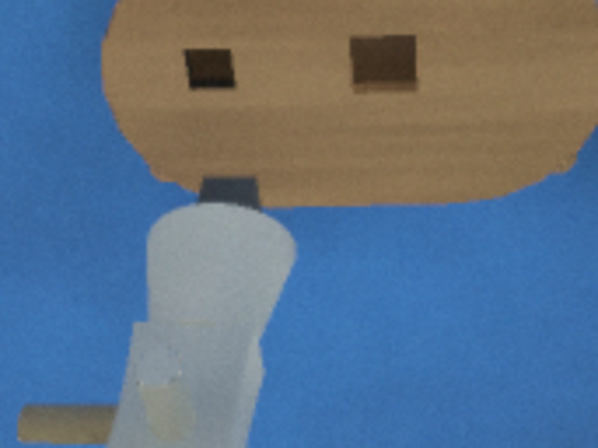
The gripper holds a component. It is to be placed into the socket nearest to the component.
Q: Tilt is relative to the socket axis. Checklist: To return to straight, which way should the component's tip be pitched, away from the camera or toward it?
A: The tip should be pitched 7° away from the camera.
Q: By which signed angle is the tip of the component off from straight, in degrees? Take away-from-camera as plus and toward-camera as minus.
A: -7°
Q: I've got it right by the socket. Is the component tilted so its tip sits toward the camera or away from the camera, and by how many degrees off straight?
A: Tip toward the camera, 7°
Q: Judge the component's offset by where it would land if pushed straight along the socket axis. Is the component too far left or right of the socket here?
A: right
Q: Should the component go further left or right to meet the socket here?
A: left
